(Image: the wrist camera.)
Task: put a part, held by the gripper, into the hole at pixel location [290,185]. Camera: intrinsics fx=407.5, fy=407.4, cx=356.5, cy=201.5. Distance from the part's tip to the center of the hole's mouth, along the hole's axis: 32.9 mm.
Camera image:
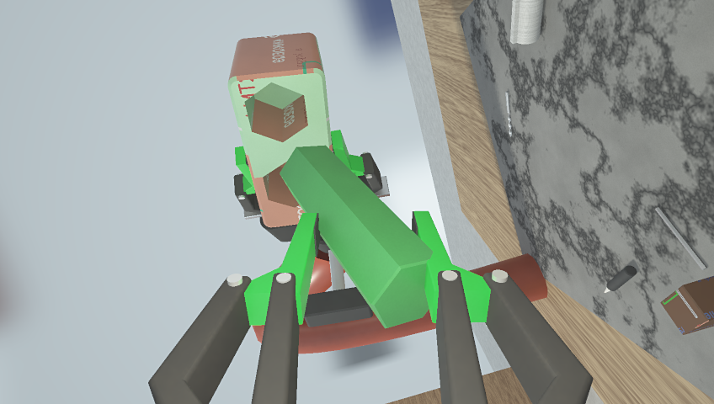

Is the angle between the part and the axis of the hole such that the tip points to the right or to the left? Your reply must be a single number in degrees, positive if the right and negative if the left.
-18
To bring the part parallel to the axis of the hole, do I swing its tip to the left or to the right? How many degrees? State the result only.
Right, 18 deg
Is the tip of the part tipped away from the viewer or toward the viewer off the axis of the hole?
Away
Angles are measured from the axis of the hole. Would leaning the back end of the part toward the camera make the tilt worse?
Yes
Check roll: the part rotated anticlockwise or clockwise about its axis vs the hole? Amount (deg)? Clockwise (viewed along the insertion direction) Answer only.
Anticlockwise, 17 deg
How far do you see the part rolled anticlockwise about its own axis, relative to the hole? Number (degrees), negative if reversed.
17
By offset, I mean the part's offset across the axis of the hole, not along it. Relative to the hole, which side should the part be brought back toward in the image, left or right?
Left
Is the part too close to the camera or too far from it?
Too close
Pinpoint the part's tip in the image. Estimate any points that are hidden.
(308, 170)
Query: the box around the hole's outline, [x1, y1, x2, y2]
[263, 162, 317, 206]
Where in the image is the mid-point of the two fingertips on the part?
(365, 225)
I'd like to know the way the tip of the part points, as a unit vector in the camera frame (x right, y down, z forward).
[-0.45, -0.49, 0.75]
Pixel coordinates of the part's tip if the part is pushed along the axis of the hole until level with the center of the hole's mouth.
(305, 138)
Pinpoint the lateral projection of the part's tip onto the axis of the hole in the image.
(292, 219)
